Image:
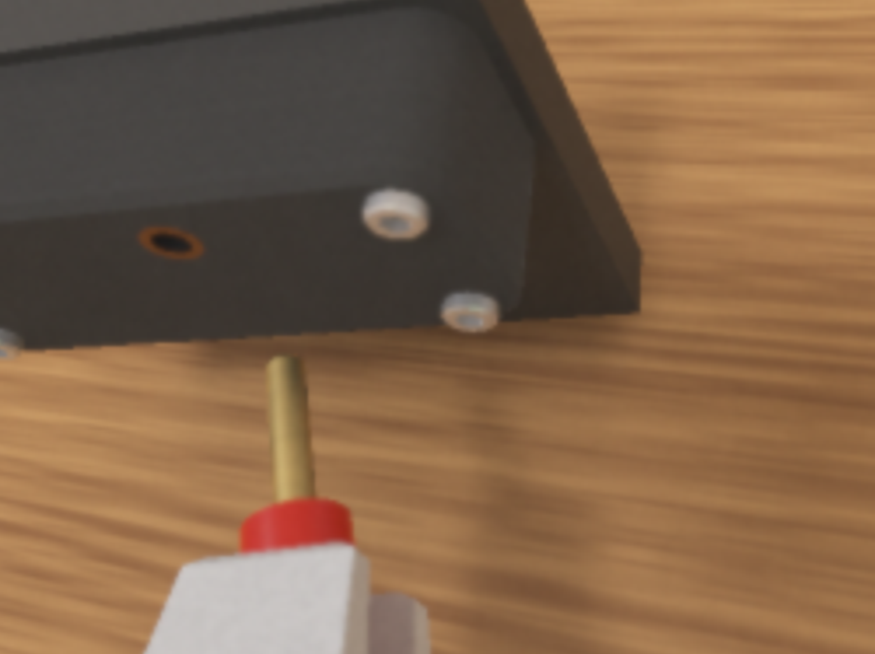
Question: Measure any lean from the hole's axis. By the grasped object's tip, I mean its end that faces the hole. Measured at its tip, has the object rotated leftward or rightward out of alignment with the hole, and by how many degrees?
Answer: Leftward, 13°
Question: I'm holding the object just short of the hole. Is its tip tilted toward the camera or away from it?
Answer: Away from the camera.
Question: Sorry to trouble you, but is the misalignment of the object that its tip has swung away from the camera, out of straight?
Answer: Yes
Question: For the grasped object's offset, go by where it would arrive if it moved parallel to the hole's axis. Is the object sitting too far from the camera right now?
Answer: Yes
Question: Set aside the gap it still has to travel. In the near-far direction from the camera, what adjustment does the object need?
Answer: Move it nearer the camera.
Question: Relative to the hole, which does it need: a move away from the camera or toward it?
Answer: toward
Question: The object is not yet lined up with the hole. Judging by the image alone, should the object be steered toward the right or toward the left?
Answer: Toward the left
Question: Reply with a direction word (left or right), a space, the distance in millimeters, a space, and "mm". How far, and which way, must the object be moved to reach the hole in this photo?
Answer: left 14.1 mm
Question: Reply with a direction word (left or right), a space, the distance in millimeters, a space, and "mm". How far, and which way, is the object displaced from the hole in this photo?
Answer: right 14.1 mm
